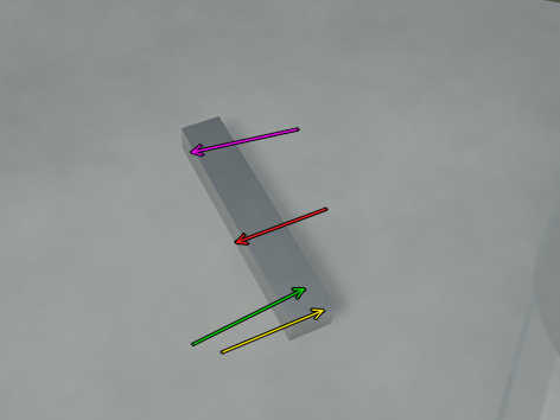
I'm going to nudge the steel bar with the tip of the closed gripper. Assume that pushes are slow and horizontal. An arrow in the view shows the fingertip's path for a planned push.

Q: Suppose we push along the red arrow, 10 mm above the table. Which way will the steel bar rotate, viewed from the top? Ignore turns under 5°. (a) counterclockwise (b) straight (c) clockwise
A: c
